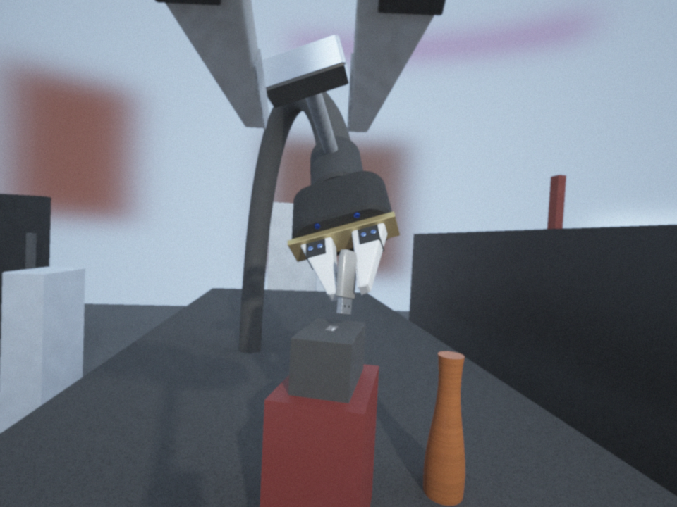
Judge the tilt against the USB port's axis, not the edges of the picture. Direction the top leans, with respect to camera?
Away from the camera.
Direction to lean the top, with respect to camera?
Toward the camera.
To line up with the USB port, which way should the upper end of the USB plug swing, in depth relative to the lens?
Toward the lens
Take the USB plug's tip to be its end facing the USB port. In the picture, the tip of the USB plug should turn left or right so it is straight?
right
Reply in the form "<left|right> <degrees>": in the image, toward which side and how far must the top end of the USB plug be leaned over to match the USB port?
left 1.9
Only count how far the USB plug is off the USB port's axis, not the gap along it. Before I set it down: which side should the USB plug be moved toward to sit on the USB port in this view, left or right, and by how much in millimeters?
Left, 8 millimeters
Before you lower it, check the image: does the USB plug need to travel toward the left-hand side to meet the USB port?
Yes
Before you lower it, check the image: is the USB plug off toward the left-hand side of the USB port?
No
